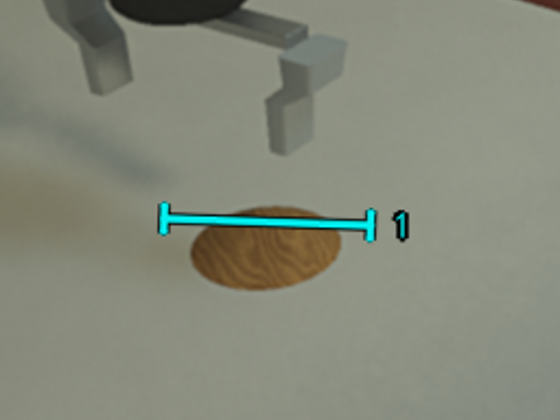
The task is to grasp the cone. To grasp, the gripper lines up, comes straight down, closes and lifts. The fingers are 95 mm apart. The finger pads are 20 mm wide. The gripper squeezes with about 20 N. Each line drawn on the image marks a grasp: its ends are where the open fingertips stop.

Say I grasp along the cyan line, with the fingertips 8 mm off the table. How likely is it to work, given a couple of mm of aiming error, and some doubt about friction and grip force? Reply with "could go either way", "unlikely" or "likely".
unlikely
